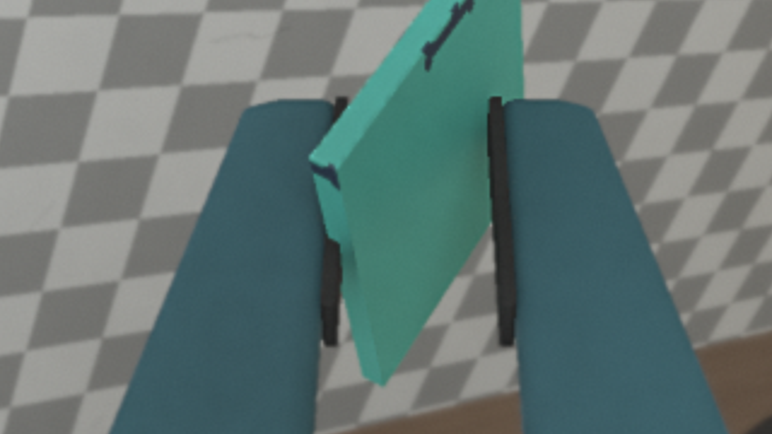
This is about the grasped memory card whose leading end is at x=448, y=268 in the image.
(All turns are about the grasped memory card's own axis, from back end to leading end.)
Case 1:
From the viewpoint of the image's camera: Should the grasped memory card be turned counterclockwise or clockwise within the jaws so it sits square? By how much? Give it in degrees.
Counterclockwise, 31°
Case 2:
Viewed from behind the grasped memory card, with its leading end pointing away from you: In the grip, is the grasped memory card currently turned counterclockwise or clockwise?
Clockwise
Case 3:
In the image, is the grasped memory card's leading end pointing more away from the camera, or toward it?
Away
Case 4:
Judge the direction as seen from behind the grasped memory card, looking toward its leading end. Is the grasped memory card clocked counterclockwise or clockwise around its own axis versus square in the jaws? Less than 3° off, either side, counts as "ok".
Clockwise
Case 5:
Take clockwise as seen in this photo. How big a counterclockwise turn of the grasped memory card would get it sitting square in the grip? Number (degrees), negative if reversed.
31
